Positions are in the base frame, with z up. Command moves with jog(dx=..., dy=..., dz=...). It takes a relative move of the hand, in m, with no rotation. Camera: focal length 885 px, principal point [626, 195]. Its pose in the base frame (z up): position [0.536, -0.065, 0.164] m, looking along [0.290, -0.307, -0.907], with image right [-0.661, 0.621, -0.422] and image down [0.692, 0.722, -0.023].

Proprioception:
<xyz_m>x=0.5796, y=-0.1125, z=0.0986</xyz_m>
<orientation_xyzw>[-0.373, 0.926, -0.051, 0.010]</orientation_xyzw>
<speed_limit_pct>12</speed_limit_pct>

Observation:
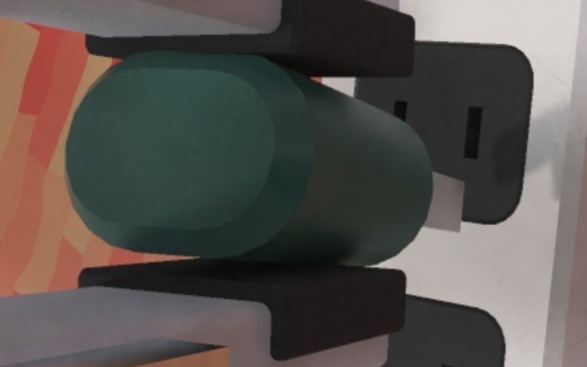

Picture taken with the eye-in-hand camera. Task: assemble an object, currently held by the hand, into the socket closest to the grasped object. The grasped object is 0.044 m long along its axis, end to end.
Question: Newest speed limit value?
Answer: 12%
